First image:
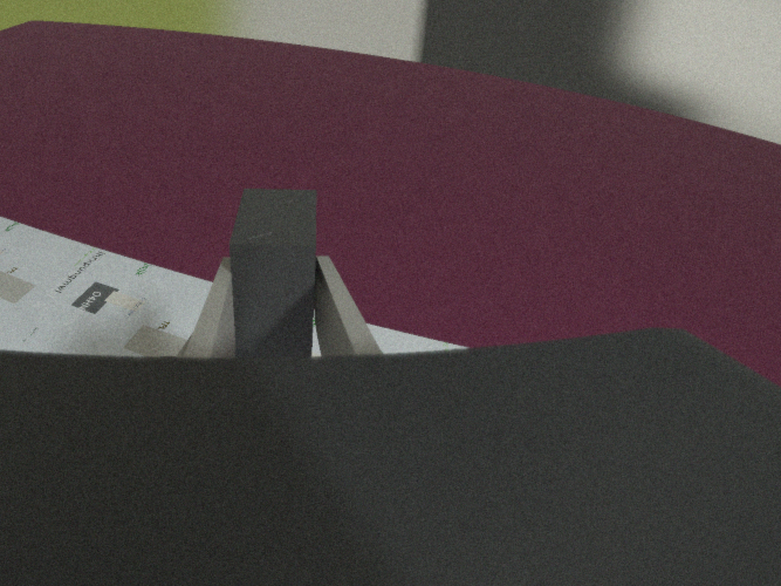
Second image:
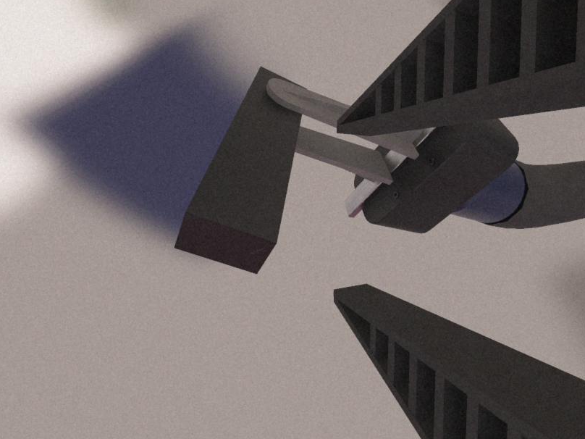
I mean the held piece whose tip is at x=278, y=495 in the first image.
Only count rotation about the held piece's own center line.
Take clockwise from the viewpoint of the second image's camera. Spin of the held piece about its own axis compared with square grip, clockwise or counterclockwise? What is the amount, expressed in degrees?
counterclockwise, 5°
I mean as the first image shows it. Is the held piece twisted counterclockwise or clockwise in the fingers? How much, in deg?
clockwise, 5°
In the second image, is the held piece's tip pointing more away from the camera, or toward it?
toward
